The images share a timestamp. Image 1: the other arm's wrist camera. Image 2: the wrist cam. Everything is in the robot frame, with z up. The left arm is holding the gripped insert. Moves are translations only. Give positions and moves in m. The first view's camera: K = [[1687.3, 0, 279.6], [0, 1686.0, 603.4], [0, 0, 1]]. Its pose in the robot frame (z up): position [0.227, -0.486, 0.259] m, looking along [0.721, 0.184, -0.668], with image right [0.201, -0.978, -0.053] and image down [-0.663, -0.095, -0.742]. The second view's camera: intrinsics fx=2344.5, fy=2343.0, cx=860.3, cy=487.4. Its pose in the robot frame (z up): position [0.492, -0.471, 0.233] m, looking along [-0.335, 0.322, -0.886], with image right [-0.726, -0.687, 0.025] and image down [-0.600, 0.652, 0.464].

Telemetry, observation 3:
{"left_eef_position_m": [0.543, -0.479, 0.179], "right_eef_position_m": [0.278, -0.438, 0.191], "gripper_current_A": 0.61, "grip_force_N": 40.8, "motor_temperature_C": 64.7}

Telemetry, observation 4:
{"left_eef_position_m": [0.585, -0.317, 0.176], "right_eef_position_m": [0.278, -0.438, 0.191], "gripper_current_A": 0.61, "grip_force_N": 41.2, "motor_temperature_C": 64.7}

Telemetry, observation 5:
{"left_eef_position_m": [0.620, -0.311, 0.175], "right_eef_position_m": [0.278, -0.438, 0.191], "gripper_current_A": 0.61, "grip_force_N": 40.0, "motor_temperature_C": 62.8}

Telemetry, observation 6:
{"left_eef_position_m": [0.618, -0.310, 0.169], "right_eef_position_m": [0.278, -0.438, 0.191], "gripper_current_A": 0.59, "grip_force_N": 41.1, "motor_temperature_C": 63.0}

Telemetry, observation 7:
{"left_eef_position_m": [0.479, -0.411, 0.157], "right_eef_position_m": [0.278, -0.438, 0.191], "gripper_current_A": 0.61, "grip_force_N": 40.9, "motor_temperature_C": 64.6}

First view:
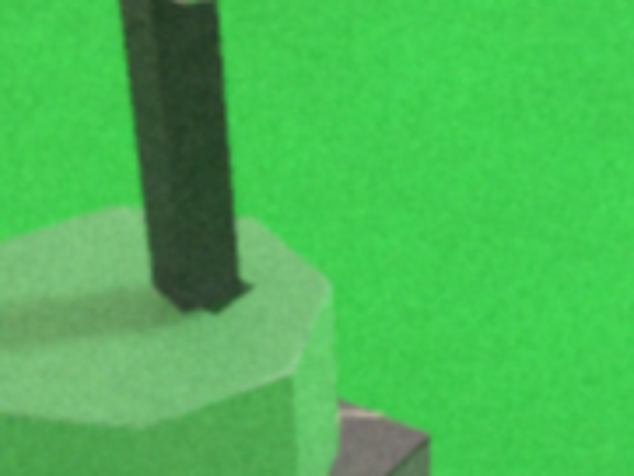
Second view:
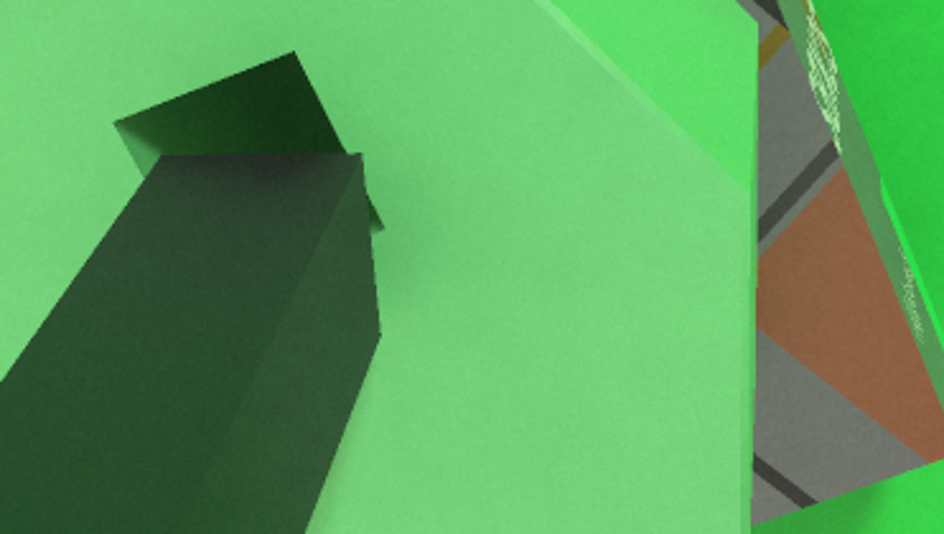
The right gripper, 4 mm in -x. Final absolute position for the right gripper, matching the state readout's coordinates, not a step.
[0.274, -0.438, 0.191]
